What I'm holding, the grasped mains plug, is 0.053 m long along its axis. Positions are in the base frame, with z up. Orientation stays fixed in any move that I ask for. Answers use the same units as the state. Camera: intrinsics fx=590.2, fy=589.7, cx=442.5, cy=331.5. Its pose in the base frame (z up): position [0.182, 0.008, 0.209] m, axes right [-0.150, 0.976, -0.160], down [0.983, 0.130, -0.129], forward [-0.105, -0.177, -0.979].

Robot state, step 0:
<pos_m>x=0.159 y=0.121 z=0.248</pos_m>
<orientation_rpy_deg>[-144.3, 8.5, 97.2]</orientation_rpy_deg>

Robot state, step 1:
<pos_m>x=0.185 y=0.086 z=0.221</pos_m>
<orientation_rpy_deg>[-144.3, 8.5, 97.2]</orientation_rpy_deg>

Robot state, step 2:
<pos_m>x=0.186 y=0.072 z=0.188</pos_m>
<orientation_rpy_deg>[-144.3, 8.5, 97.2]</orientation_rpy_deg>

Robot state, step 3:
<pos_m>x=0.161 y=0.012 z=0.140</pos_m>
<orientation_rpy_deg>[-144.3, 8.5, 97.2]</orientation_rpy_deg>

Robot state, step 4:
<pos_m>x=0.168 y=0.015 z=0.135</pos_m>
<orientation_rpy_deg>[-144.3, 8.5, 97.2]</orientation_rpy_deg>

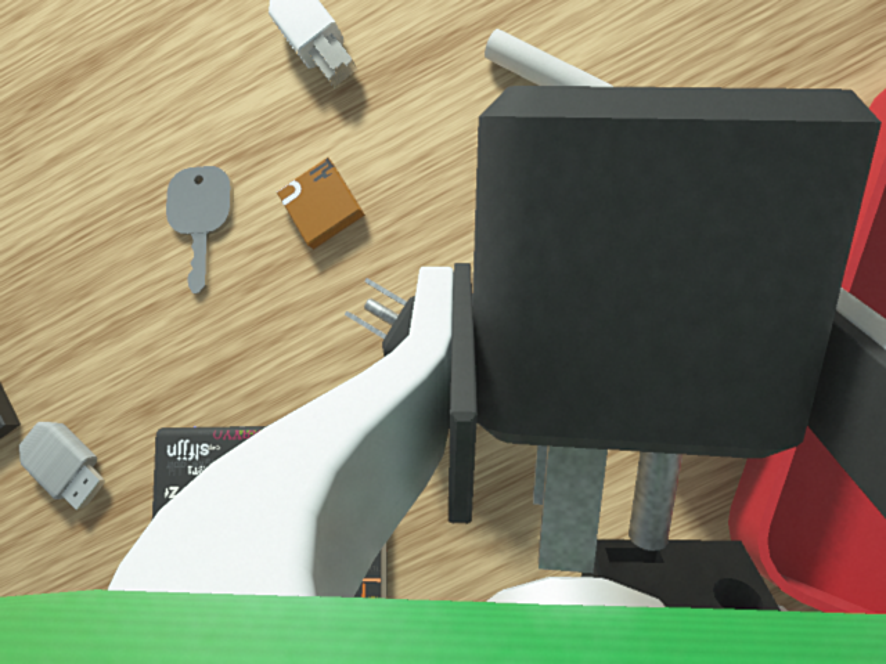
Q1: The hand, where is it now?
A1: x=0.168 y=0.015 z=0.135
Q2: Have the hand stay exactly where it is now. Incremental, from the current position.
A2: x=0.000 y=0.000 z=0.000
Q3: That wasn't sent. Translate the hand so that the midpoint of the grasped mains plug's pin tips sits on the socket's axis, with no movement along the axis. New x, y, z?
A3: x=0.170 y=0.026 z=0.138
